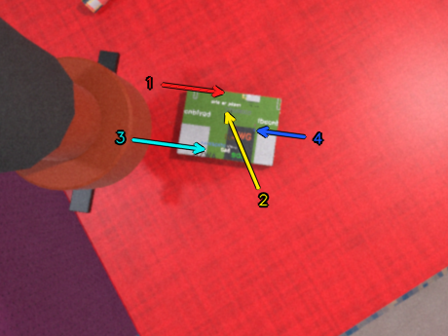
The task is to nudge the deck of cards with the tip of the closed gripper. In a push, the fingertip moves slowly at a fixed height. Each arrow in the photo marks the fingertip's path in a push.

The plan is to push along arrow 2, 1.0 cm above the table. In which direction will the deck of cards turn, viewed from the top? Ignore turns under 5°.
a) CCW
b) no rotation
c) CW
a
